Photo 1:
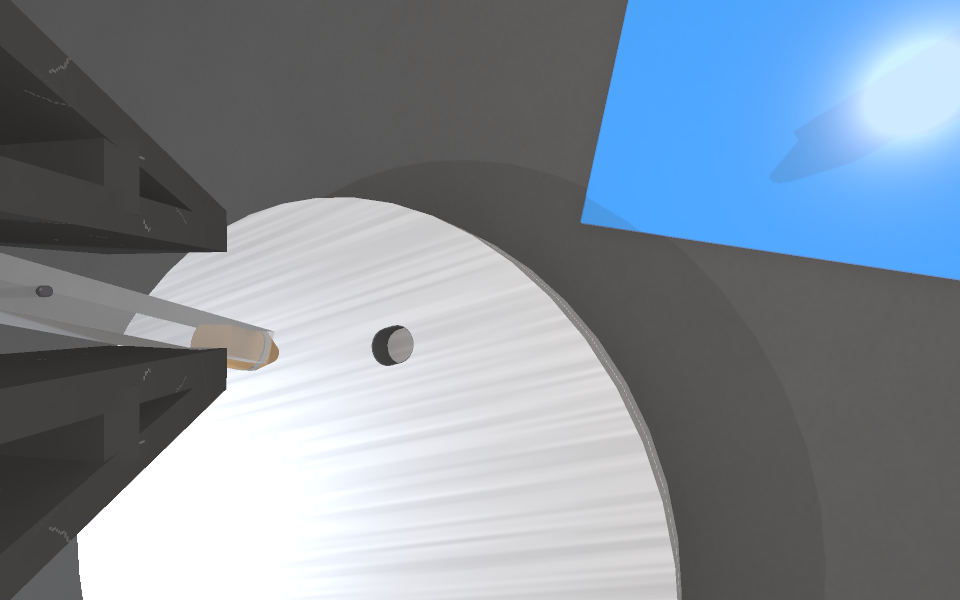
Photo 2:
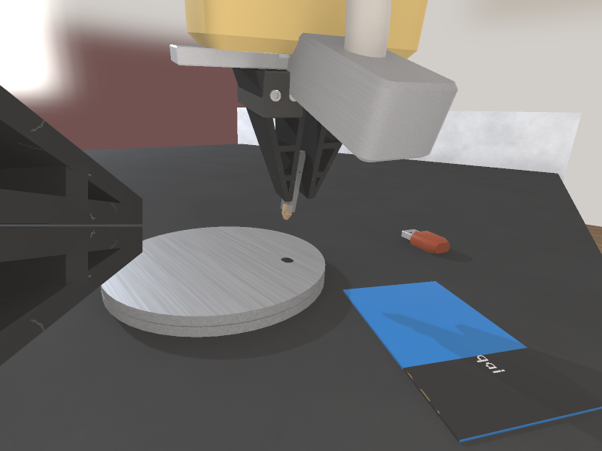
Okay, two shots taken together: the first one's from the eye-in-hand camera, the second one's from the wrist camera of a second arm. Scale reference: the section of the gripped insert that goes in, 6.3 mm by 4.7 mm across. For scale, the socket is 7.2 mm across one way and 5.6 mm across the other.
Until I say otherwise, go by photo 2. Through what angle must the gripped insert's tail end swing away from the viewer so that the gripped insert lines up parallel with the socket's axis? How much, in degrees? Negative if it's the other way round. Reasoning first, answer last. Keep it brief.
If it were straight, the gripped insert would be seen about 74° from end-on
It's seen about 84° from end-on
Its tail end leans 84 - 74 = 10° away from the viewer, so its tip points toward the viewer
Answer: -10
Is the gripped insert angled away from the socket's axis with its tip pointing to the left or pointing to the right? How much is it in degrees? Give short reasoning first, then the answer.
Tip at (285,219)
10 mm back along its center line: (289,200)
If it were straight, that would be at (286,200)
The difference has a component of 2.9 px to the right
At about 1.92 px/mm, that's 2.9 / 1.92 = 1.5 mm
Its tail end leans asin(1.5 / 10) = 9° that way, so its tip points to the left
Answer: 9° left
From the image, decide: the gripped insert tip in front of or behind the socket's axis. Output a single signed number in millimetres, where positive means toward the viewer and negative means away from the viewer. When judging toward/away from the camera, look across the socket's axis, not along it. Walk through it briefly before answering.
Photo 2: tip at (285,219), socket at (287,260)
Photo 1: tip at (271,354), socket at (392,345)
Let g be the gap along the axis, d the offset away from photo 2's camera, and s the offset to the right in photo 2
s ≈ -1.5 mm
In photo 2 it looks 21.4 mm out along the axis: 0.92 g + 0.39 d = 21.4
In photo 1 it looks 13.7 mm out along the axis: 0.53 g + 0.75 d - 0.4 s = 13.7
Solving: g = 22.6 mm, d = 1.5 mm
Answer: -1.5
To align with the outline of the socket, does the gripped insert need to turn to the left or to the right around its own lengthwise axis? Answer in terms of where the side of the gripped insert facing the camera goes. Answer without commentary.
right
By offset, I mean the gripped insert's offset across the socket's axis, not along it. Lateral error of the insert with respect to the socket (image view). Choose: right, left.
Left
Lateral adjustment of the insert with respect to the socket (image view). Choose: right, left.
Right
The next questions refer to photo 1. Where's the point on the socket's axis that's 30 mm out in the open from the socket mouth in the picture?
(232,350)
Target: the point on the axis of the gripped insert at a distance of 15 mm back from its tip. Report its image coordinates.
(141,324)
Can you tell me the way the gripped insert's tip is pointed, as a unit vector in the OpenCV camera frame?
[0.45, 0.27, 0.85]
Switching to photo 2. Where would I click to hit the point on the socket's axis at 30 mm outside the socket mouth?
(288,206)
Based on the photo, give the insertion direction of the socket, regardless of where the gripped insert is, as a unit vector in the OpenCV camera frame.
[-0.04, 0.95, 0.30]
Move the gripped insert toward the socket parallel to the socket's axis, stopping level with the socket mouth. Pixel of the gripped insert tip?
(284,258)
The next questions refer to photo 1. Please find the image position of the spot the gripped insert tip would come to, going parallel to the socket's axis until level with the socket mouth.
(379,349)
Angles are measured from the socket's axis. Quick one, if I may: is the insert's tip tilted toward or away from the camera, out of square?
Toward
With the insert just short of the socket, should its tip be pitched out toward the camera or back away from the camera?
Back away from the camera
